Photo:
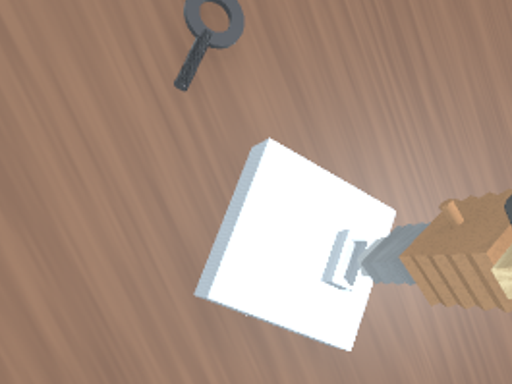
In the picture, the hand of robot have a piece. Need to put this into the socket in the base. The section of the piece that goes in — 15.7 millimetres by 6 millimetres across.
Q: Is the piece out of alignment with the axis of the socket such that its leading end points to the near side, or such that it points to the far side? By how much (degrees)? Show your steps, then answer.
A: If it were straight, the piece would be seen about 36° from end-on
It's seen about 36° from end-on
Its rear end leans 36 - 36 = 0°
=> 0°
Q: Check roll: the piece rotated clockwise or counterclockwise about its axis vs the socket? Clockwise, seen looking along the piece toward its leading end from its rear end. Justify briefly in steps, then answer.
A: Across its leading end, its midline runs from (367,248) to (376,261)
Matched to the socket, that would run from (365,251) to (378,258)
So it's rolled about 28° clockwise
=> Clockwise
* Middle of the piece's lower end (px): (372,255)
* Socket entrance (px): (352,260)
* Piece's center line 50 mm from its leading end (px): (493,248)
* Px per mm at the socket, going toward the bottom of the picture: 2.9
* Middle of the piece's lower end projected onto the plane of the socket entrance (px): (354,255)
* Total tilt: 1°
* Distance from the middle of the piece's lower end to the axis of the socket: 1.8 mm
